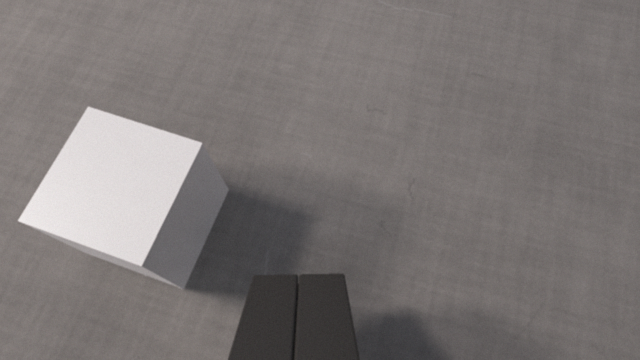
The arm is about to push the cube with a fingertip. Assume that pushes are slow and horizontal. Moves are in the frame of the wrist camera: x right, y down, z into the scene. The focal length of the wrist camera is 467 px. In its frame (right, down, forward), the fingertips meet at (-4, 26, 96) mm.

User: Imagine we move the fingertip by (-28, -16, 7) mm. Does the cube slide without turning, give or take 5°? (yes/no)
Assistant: yes

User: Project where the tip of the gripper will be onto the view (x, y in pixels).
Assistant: (173, 222)

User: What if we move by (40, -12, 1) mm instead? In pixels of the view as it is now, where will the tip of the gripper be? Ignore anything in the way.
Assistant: (493, 244)
